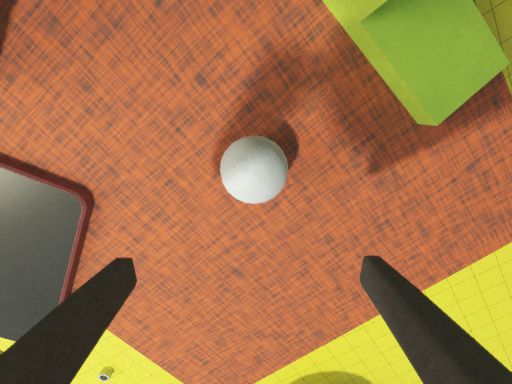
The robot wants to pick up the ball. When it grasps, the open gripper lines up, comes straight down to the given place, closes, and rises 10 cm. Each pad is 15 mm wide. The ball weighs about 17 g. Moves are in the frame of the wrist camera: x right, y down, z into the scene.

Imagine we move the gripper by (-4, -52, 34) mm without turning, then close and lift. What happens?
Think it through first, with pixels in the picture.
Open fingertips: (160, 153) and (326, 153)
Their height above the table: 21 mm
Way in: clear.
The fingers overlap it by 17 mm from their tips.
Width at the pads: 35 mm
Once gripped, the pads press on it about 20° from head-on.
Weight: about 17 g
Center of mass: (254, 169), 10 mm horizontally from the middle of where it's gripped
The pads can hold that.
Answer: It's held firmly, and lifts cleanly.
